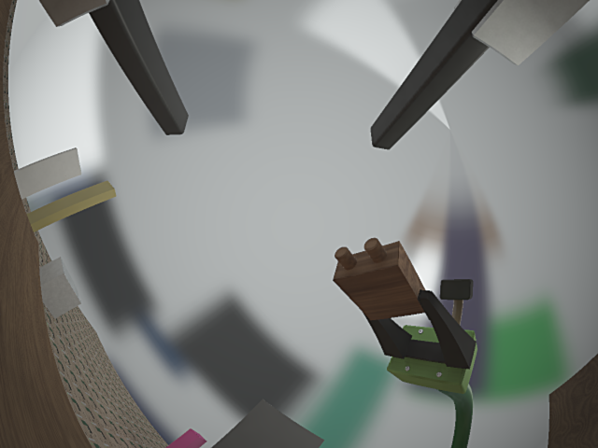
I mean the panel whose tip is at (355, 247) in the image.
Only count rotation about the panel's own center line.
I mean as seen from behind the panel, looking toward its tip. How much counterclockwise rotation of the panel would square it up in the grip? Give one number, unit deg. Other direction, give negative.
14.3

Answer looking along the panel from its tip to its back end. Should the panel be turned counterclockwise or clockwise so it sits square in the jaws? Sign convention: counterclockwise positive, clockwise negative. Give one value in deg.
-14.3

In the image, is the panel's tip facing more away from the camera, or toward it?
toward
